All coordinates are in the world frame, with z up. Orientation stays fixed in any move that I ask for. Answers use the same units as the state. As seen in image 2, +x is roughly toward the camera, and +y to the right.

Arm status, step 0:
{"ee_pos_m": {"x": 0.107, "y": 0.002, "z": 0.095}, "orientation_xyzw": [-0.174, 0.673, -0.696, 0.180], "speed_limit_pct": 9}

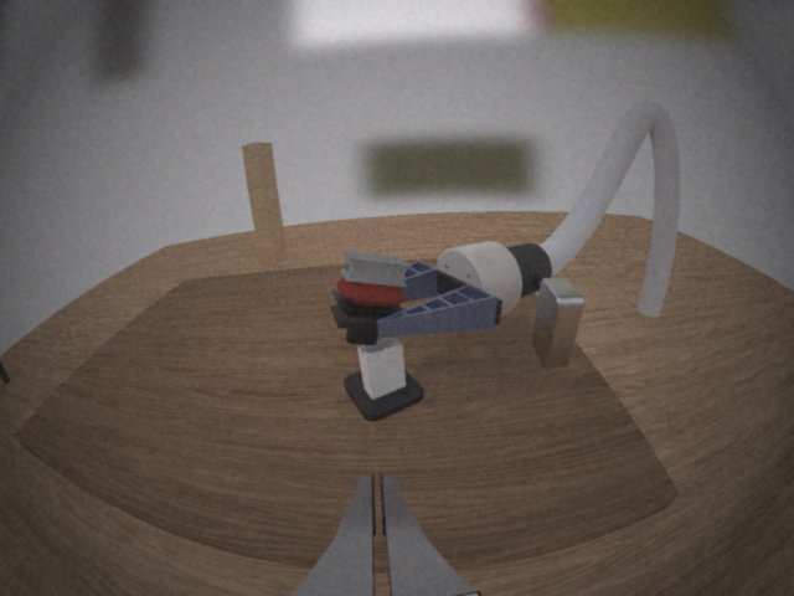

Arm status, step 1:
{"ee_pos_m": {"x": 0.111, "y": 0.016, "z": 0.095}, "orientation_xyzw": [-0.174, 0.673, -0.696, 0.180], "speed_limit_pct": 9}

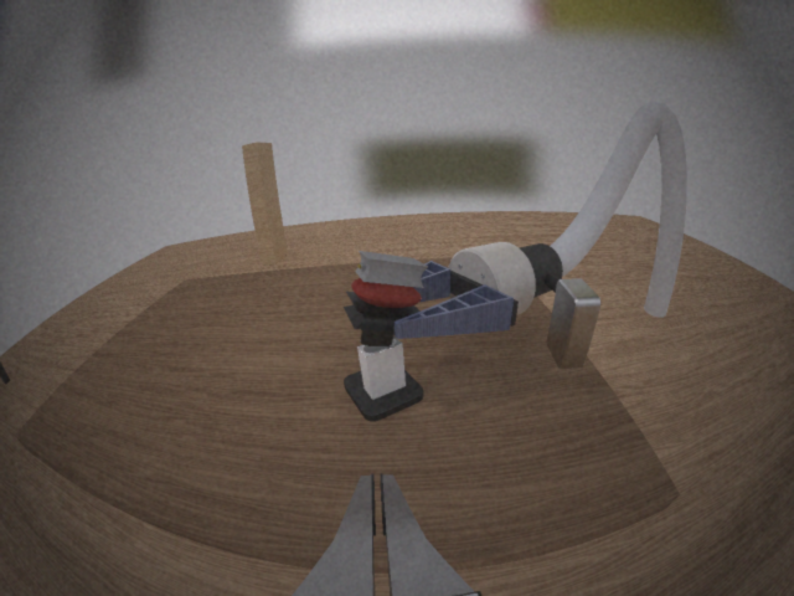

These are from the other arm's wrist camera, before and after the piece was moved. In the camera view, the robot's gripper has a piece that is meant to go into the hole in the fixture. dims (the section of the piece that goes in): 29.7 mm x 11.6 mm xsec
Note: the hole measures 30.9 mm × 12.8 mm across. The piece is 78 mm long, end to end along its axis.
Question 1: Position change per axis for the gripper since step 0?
{"x": 0.004, "y": 0.014, "z": 0.000}
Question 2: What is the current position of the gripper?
{"x": 0.111, "y": 0.016, "z": 0.095}
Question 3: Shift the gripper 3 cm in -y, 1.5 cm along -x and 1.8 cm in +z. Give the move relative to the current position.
{"x": -0.015, "y": -0.030, "z": 0.018}
